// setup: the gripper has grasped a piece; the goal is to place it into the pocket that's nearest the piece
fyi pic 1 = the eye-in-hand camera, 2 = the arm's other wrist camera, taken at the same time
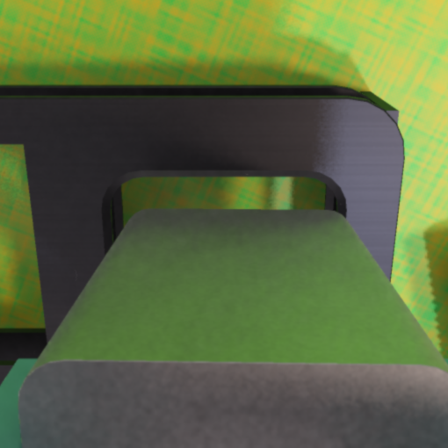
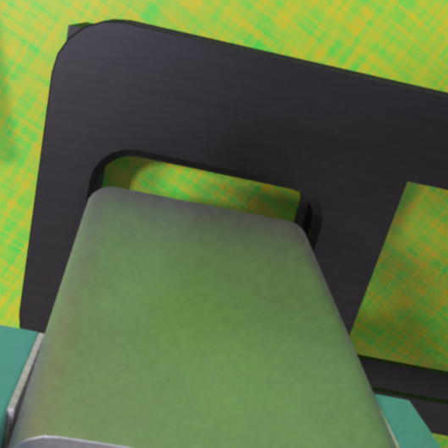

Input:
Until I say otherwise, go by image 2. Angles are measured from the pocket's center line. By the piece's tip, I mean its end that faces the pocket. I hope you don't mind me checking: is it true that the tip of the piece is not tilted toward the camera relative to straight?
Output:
No
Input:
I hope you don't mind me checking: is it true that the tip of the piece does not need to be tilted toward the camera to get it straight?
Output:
Yes
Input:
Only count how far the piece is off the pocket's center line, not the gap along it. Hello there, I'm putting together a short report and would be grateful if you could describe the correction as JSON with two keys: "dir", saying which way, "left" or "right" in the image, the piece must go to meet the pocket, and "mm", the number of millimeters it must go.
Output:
{"dir": "right", "mm": 2.8}
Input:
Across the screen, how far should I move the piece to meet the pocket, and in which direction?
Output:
2.8 mm to the right
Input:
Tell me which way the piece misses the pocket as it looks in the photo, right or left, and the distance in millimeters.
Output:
Left, 2.8 millimeters
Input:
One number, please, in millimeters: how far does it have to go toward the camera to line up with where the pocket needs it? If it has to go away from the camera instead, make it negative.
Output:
-1.0 mm
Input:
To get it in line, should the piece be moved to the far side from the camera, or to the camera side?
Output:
To the far side from the camera, 1.0 mm.
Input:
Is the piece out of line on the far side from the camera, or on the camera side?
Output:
On the camera side, 1.0 mm.
